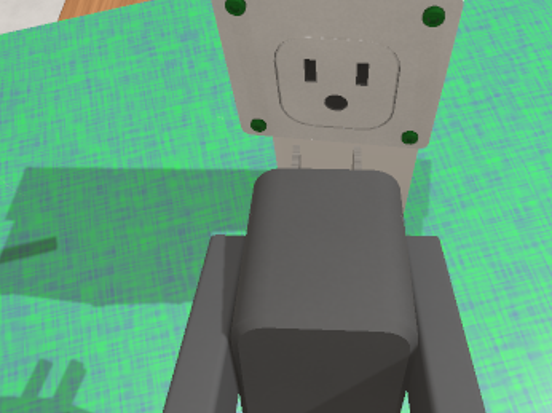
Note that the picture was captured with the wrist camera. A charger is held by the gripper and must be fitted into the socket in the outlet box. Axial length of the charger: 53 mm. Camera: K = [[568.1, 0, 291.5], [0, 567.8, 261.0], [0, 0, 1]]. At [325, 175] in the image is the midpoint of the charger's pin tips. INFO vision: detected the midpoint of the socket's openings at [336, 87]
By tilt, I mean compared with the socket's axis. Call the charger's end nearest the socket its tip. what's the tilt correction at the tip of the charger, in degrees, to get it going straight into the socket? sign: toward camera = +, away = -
+20°

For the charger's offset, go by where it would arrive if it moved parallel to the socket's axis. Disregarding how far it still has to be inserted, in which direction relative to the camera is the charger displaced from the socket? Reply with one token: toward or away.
toward

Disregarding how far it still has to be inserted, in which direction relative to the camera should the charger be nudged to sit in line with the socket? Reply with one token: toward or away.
away

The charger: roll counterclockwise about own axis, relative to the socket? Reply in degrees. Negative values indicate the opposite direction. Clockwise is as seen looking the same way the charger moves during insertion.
-1

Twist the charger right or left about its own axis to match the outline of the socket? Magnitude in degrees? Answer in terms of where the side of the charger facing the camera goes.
Left, 1°

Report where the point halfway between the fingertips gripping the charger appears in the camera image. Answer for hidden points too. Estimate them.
[323, 269]

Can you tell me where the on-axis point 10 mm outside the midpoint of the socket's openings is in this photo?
[331, 119]

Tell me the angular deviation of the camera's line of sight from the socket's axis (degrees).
49°

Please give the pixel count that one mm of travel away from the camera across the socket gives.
2.7

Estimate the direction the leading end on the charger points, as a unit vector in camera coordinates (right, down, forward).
[0.05, -0.73, 0.68]

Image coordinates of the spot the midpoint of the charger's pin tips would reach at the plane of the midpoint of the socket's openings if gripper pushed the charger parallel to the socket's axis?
[341, 72]

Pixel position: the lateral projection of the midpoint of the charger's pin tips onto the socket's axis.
[320, 188]
